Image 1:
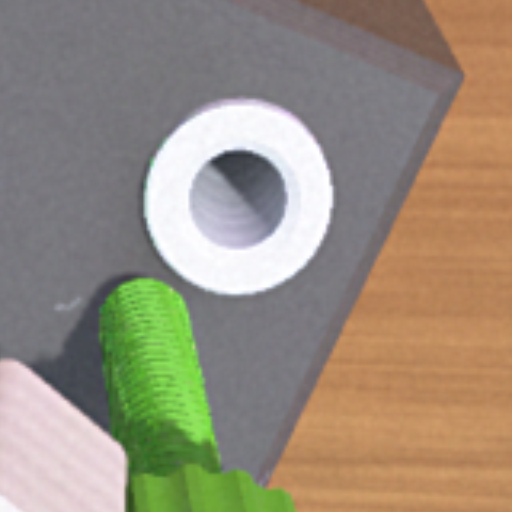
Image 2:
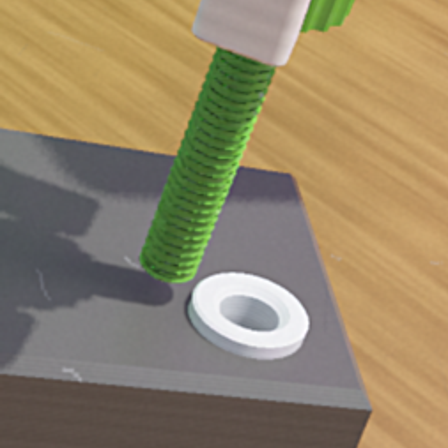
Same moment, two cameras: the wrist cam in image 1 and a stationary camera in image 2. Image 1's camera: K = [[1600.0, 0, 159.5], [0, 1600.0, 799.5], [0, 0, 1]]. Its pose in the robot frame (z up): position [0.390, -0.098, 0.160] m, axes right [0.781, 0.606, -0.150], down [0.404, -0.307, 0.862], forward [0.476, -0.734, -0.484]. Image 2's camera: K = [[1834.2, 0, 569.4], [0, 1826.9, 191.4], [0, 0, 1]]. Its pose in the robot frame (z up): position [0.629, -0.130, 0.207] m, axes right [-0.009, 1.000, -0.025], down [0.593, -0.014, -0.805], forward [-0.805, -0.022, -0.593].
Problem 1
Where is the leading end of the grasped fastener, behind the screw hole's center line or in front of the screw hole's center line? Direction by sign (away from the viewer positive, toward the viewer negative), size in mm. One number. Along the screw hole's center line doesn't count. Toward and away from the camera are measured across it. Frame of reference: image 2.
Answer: 0

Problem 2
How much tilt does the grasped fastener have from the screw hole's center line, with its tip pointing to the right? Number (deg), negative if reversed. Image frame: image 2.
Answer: -2

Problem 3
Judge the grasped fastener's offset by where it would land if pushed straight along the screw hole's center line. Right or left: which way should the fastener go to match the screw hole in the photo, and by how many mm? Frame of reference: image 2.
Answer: Right, 12 mm

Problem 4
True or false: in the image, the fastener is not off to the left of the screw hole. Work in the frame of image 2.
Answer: False

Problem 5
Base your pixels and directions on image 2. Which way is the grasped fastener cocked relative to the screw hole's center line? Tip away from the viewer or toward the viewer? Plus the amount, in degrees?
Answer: 4 degrees away

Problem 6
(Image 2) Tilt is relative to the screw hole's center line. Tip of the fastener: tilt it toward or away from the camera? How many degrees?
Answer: Toward, 4°
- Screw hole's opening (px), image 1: (238, 204)
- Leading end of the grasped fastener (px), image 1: (143, 320)
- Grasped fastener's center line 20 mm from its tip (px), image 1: (160, 422)
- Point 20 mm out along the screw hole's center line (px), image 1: (247, 291)
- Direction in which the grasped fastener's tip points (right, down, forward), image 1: [-0.08, -0.63, 0.77]
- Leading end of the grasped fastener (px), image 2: (167, 265)
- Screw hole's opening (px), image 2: (251, 307)
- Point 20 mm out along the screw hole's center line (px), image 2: (295, 186)
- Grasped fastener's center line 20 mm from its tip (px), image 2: (211, 148)
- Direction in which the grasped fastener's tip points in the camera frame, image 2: [-0.40, 0.77, 0.51]
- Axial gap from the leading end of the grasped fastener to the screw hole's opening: 2 mm
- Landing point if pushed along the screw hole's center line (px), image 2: (162, 278)
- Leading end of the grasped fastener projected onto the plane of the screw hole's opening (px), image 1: (143, 310)

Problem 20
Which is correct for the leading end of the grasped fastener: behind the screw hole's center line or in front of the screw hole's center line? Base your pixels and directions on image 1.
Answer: Behind

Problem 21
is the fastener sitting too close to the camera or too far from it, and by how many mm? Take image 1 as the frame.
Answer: too far from the camera, 9 mm
